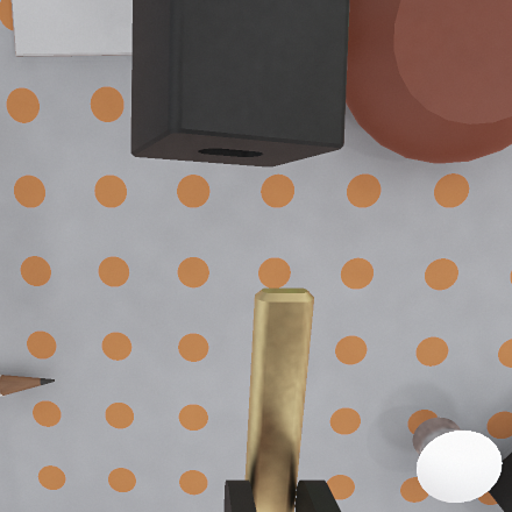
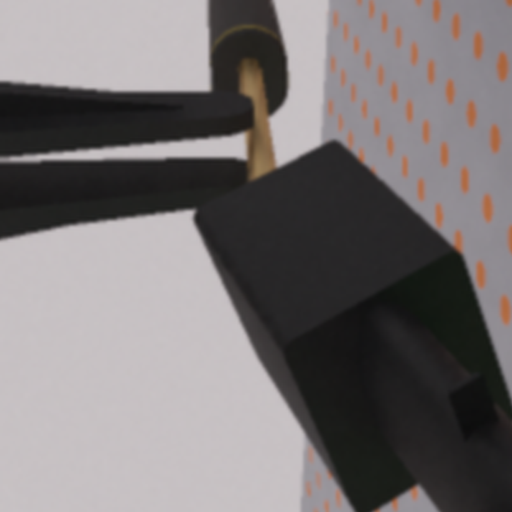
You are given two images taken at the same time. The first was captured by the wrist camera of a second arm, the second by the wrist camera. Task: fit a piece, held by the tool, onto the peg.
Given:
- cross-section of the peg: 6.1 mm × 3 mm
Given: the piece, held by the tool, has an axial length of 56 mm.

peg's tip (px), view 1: (284, 290)
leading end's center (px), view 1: (230, 152)
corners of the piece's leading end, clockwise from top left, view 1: (128, 157), (171, 131), (348, 148), (272, 167)
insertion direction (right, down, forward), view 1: [0.00, 0.94, 0.34]
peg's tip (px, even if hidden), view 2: (272, 243)
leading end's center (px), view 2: (298, 252)
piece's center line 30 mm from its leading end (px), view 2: (467, 460)
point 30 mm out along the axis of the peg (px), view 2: (296, 426)
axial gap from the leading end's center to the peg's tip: 13.7 mm
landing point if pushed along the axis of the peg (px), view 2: (286, 187)
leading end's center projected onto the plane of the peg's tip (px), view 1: (226, 285)
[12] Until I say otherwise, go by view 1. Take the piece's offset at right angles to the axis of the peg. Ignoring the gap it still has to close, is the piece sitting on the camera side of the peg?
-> No
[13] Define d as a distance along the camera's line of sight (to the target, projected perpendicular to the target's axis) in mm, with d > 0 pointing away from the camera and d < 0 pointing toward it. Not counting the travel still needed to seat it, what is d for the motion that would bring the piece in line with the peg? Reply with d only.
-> -0.6
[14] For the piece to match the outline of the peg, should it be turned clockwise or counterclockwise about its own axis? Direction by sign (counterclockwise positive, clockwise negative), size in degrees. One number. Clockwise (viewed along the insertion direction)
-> -19.6
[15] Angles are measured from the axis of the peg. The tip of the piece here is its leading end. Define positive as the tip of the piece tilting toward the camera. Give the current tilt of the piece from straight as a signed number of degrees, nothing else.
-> 15.9
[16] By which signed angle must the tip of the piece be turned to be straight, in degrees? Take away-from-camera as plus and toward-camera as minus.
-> +15.9°
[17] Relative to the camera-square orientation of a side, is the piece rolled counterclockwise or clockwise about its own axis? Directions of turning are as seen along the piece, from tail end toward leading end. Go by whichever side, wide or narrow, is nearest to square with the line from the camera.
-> counterclockwise
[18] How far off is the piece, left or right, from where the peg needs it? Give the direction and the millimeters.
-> 6.0 mm left
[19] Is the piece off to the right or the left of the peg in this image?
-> The left
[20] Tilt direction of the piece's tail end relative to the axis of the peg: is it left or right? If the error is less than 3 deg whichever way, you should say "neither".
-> neither
